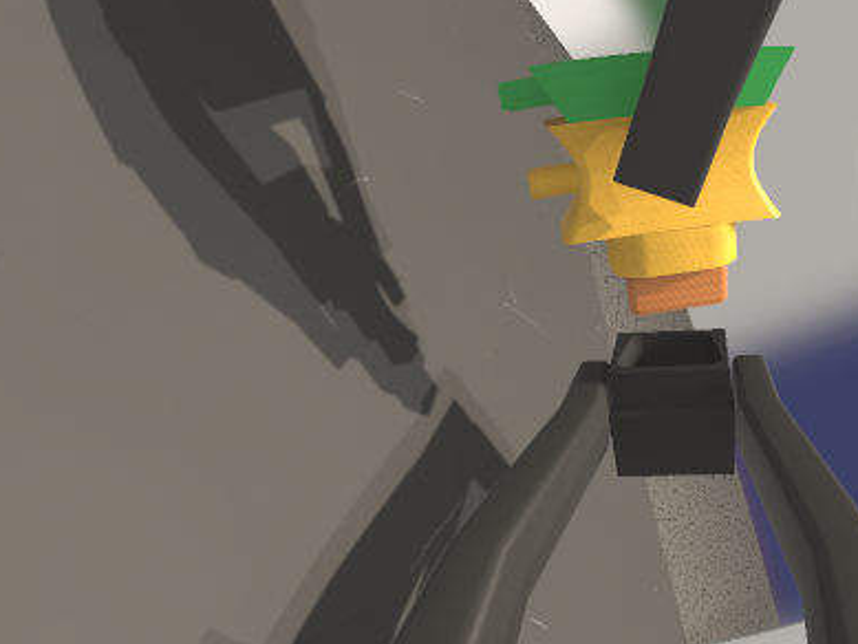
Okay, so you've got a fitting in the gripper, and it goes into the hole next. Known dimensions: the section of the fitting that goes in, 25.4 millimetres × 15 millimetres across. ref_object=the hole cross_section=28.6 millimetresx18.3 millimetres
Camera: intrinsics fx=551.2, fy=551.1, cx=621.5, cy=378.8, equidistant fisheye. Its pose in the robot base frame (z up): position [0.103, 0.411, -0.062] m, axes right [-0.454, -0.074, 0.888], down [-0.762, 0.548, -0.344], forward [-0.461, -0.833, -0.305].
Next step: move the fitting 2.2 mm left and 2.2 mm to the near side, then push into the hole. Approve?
Not yet. That move goes the wrong way. Twist the fitting 14 degrees clockwise, as seen from its back end. Shift the fitting 2.2 mm left and 2.2 mm to the far side. Then slide it straight in.
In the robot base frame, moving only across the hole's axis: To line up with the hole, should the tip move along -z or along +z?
-z
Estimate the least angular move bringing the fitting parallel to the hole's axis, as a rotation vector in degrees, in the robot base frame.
[0, 0, 0]
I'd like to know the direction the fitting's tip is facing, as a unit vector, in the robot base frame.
[-0.93, 0.00, -0.35]
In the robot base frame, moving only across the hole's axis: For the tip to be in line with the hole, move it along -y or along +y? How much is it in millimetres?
2.1 mm -y
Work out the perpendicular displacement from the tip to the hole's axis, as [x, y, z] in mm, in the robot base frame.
[0.8, -2.1, -2.1]
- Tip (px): (674, 298)
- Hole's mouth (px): (669, 348)
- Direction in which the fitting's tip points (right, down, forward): [0.11, 0.83, 0.54]
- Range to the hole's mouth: 15.5 cm
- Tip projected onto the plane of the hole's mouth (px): (677, 352)
